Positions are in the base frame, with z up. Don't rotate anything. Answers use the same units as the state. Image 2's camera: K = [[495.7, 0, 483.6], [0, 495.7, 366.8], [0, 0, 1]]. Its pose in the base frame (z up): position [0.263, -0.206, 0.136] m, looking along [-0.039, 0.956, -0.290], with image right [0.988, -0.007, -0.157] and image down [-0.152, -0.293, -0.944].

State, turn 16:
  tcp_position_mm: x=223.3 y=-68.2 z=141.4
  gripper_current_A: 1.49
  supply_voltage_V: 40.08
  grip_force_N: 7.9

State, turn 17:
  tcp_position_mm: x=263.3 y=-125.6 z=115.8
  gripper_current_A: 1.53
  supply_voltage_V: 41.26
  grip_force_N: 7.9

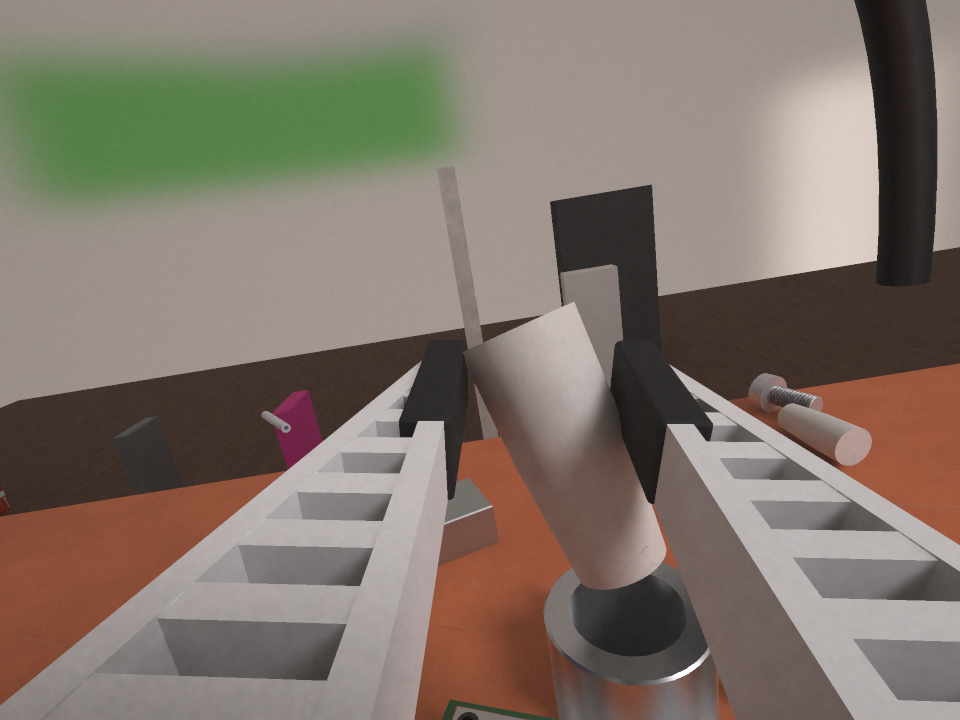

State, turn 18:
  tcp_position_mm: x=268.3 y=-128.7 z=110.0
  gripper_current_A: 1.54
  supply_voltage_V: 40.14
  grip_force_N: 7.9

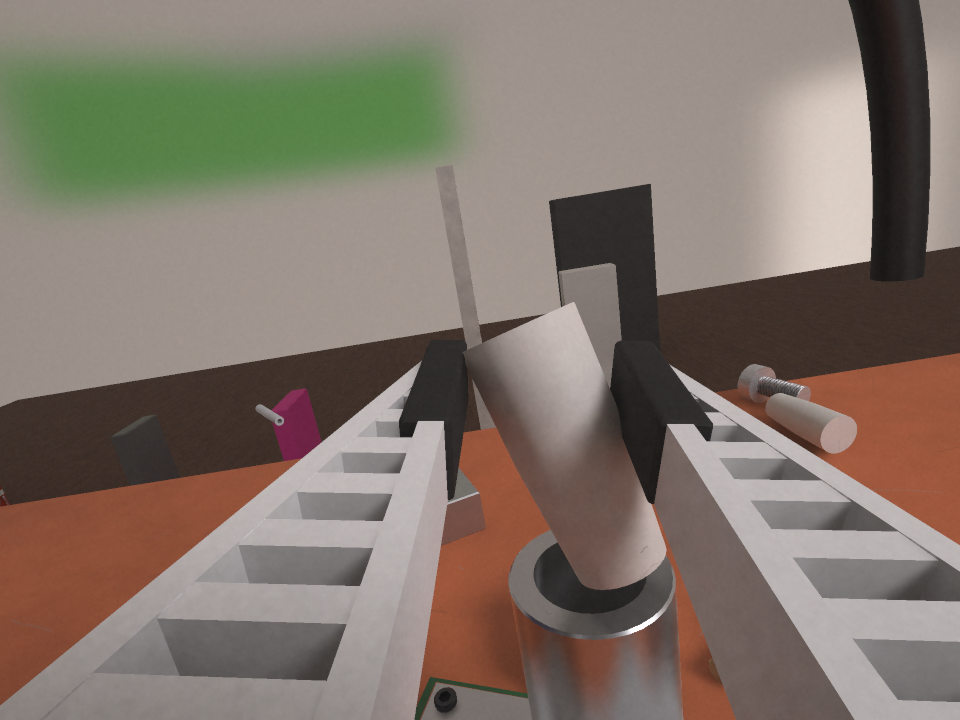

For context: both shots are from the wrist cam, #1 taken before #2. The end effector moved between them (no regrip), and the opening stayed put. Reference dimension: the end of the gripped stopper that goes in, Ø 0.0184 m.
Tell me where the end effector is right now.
x=268.3 y=-128.7 z=110.0

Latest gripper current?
1.54 A

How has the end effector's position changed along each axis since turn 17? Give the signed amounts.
x=5.0 y=-3.1 z=-5.8
